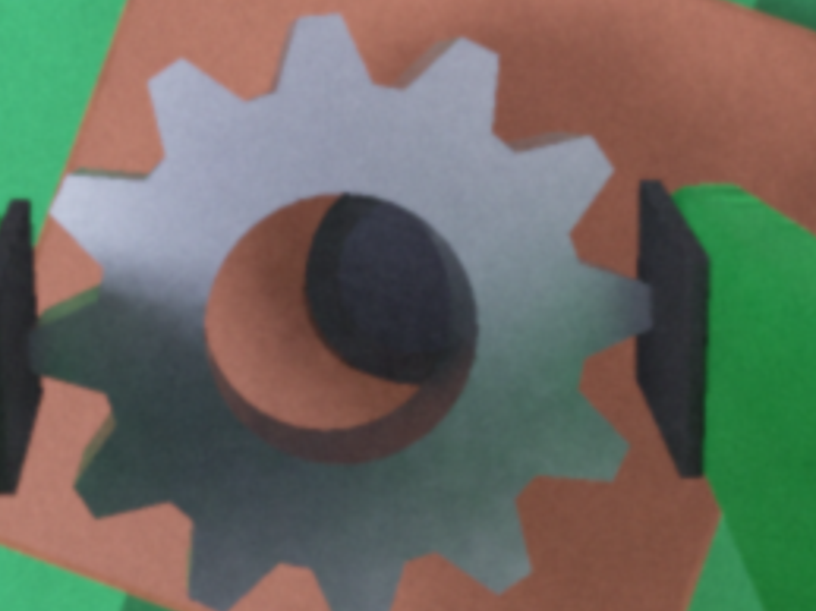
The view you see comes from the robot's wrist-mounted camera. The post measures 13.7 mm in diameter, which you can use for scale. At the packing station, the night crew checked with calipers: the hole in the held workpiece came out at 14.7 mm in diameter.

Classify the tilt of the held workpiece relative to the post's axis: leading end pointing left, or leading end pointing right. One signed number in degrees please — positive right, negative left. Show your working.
Leading end at [327, 306]
10 mm back along its center line: [338, 324]
If it were straight, that would be at [330, 302]
The difference has a component of 8.1 px right
At about 18.33 px/mm, that's 8.1 / 18.33 = 0.4 mm
Its back end leans asin(0.4 / 10) = 2° that way, so its leading end points left
Answer: -2
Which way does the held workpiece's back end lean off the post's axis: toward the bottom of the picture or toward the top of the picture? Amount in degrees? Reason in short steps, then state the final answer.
Leading end at [327, 306]
10 mm back along its center line: [338, 324]
If it were straight, that would be at [330, 302]
The difference has a component of 22.1 px toward the bottom of the picture
At about 18.3 px/mm, that's 22.1 / 18.3 = 1.2 mm
Its back end leans asin(1.2 / 10) = 7° that way, so its leading end points toward the top of the picture
Answer: down, 7 degrees
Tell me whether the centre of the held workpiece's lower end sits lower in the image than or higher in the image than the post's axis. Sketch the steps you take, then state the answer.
Leading end at [327, 306], post at [418, 273]
Gap along the axis ≈ 4.2 mm
Pushed straight on, it lands at [326, 308]
Its miss has a component of 34.4 px toward the bottom of the picture
Scale that way ≈ 16.34 px/mm
Offset = 34.4 / 16.34 = 2.1 mm
Answer: lower
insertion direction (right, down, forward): [0.04, 0.04, 1.00]
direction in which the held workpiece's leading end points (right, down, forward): [-0.01, -0.08, 1.00]
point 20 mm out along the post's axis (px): [441, 259]
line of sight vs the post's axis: 4 degrees
